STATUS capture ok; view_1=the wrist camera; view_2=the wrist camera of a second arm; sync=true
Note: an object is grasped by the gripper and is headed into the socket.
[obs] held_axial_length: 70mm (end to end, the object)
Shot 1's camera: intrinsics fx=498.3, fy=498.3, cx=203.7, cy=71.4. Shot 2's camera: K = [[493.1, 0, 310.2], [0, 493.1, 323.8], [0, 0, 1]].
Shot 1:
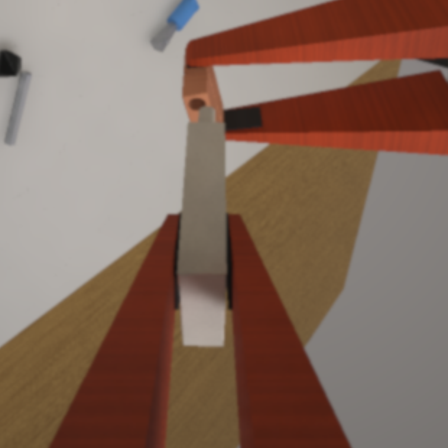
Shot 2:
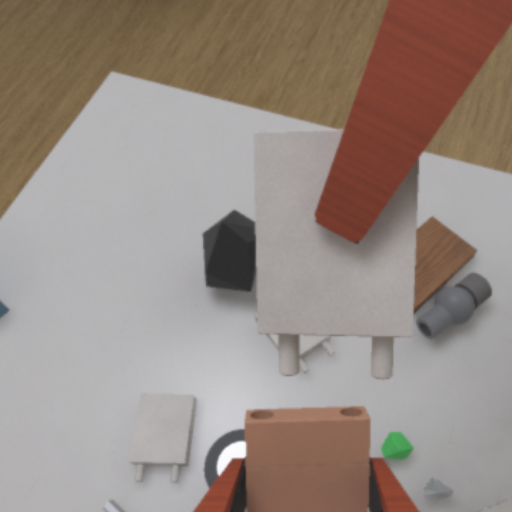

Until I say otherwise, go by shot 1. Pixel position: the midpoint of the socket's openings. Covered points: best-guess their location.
(204, 127)

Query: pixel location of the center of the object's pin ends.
(207, 136)

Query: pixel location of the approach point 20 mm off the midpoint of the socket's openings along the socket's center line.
(203, 164)

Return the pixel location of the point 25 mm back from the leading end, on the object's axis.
(205, 188)

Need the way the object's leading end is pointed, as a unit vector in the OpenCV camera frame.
[0.02, -0.64, 0.77]

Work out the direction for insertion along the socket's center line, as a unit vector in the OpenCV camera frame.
[0.01, -0.63, 0.77]

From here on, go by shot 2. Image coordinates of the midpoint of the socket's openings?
(306, 413)

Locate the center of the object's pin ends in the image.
(334, 375)

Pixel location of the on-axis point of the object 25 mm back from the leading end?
(335, 293)

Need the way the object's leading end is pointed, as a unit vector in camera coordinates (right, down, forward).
[0.00, 0.98, 0.19]

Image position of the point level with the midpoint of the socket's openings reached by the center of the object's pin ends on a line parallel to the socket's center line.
(334, 416)

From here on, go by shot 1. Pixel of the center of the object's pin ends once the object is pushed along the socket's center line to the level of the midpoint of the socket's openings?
(207, 113)

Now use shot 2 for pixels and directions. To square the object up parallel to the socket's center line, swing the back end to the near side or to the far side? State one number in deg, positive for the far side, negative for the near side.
-0.7

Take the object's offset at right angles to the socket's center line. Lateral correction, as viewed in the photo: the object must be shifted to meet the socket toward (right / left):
Left

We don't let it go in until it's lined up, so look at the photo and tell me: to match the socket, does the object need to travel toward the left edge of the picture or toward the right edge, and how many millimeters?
Toward the left edge, 8.6 mm

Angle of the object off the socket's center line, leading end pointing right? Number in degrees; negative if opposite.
0.0

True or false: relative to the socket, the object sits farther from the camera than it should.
False

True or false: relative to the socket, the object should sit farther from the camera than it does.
True

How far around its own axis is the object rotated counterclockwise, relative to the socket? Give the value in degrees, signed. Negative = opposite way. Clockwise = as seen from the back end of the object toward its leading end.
-11.7
